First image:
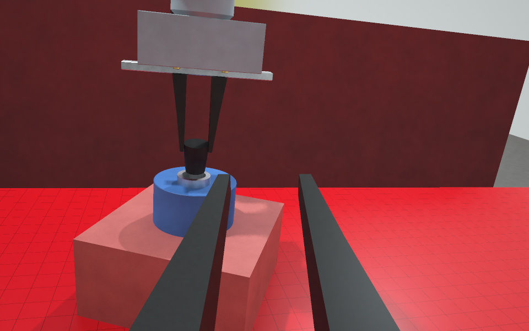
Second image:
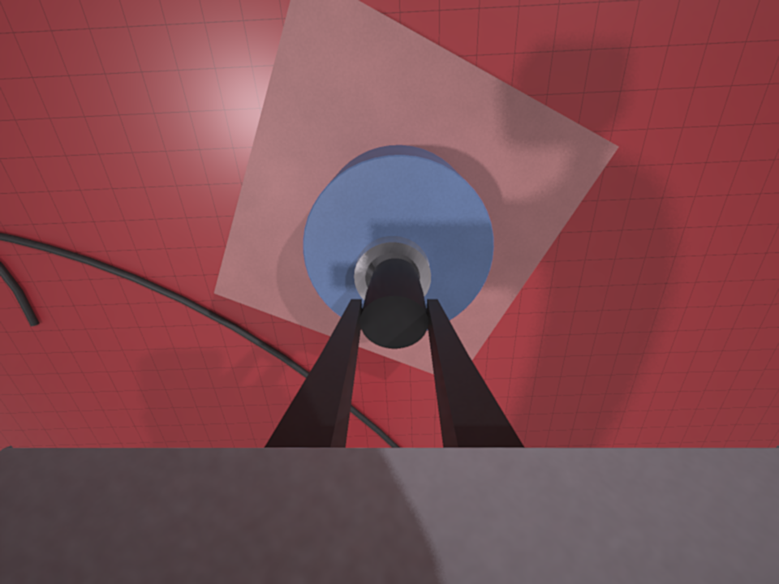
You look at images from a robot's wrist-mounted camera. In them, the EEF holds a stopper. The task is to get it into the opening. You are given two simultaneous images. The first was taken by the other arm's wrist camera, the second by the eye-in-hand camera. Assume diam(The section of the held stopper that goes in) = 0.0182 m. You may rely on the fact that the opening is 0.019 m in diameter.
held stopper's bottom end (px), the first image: (195, 170)
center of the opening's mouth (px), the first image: (194, 174)
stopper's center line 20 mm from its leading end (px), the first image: (196, 147)
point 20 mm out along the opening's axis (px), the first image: (195, 151)
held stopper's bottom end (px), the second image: (395, 278)
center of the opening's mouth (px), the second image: (392, 278)
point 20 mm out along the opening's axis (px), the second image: (392, 307)
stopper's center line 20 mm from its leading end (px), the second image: (394, 315)
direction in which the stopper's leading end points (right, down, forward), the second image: [0.02, -0.56, 0.83]
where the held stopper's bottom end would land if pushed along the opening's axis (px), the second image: (395, 274)
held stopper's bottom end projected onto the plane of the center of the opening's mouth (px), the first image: (195, 174)
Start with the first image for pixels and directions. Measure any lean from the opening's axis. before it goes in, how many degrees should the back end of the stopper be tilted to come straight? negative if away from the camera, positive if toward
-8°
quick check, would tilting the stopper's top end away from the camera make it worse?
no
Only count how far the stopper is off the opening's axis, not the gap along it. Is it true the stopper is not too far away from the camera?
No
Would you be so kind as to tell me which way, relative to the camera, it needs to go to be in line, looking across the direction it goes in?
Toward the camera
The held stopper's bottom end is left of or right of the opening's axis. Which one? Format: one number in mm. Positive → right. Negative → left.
1
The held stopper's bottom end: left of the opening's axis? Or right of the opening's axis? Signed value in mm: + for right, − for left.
1
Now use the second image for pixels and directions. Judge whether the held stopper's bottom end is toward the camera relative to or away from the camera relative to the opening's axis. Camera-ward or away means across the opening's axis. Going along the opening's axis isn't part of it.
toward
